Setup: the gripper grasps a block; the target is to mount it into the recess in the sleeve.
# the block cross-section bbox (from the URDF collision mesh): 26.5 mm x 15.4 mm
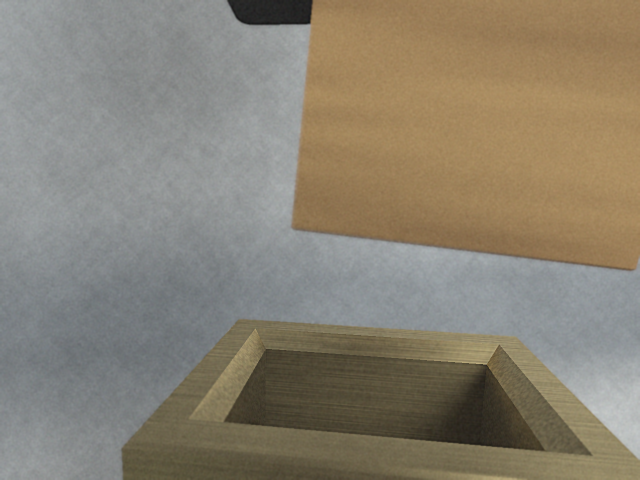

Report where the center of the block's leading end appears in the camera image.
[438, 236]
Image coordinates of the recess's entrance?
[376, 373]
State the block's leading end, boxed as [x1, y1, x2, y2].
[290, 213, 635, 272]
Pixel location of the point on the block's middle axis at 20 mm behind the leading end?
[473, 15]
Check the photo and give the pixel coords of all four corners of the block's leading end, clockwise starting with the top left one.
[290, 230], [313, 213], [543, 240], [635, 272]
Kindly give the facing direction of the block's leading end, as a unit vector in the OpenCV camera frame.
[-0.11, 0.98, 0.17]
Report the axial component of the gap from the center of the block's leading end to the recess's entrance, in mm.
15.5 mm
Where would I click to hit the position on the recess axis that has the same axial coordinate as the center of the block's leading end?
[383, 232]
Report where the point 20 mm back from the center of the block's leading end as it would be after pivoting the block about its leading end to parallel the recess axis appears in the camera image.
[453, 16]
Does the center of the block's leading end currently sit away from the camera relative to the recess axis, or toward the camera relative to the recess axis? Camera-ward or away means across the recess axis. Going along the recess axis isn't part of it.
toward
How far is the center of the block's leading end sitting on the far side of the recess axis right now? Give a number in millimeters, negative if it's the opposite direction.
-1.0
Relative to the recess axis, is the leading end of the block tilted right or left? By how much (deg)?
left, 5 degrees
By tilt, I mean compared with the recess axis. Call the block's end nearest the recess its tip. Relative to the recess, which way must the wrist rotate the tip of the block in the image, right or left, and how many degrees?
Right, 5 degrees
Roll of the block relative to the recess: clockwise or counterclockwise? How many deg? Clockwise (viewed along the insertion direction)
0 degrees
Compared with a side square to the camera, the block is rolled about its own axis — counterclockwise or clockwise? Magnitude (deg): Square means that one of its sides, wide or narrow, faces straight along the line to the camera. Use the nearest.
counterclockwise, 12 degrees
